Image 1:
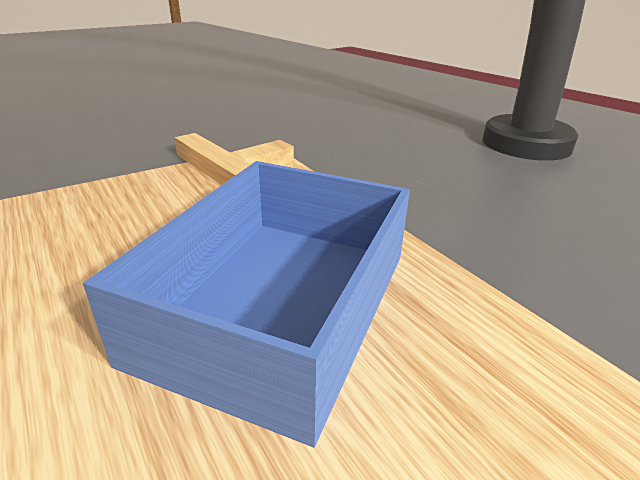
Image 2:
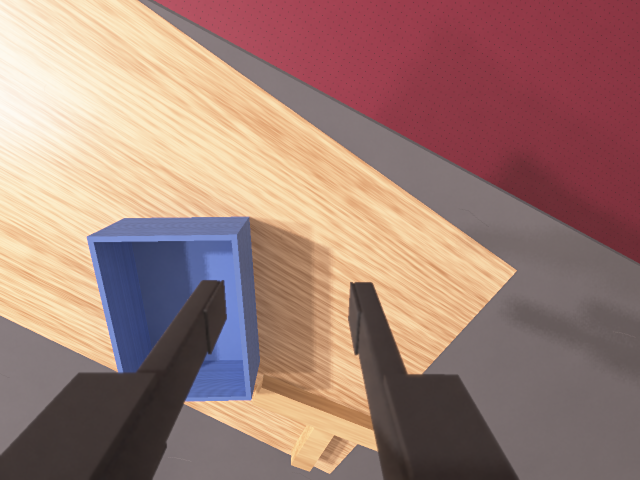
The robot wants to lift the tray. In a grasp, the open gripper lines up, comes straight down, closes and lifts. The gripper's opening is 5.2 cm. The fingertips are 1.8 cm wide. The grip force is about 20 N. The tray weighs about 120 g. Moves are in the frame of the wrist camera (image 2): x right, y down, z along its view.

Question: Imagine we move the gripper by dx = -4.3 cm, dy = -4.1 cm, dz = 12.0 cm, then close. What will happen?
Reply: A finger hits the tray on the way in.
